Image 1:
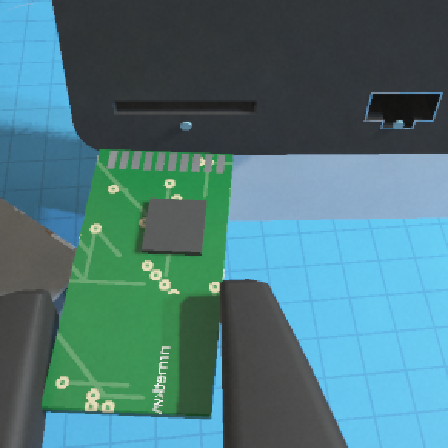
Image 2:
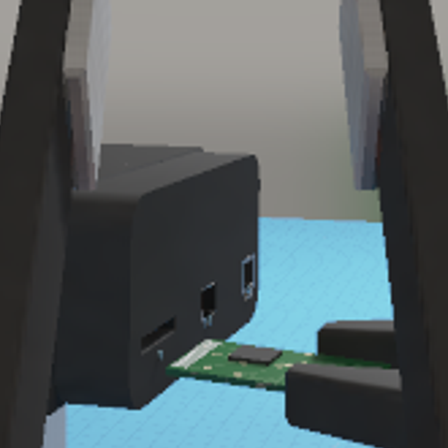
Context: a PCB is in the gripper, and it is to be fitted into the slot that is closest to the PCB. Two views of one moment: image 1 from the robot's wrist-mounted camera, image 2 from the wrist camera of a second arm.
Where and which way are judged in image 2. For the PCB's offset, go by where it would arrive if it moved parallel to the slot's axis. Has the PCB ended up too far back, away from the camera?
No

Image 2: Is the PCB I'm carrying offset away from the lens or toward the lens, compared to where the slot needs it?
It's offset toward the lens.

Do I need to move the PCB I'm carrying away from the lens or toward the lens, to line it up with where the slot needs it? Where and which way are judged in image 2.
I need to move it away from the lens.

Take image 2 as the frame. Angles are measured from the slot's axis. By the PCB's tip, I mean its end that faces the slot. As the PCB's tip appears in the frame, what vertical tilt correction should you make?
Tip tilted down

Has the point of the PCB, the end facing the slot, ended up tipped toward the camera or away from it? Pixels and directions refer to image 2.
Away from it

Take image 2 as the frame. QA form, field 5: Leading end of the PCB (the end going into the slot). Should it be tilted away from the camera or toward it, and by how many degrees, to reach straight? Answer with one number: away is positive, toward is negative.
-5°

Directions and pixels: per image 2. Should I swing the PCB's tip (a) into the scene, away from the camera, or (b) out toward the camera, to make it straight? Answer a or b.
b

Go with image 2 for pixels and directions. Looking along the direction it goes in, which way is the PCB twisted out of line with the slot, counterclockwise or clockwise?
It's twisted 3° counterclockwise out of line.

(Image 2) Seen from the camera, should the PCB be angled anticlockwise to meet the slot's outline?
No

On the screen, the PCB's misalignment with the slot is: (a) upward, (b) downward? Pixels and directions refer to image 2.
(b) downward

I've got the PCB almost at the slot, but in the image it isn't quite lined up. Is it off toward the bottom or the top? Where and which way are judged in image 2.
bottom

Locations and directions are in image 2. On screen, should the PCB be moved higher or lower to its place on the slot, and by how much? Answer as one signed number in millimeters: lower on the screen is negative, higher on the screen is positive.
+4.2 mm
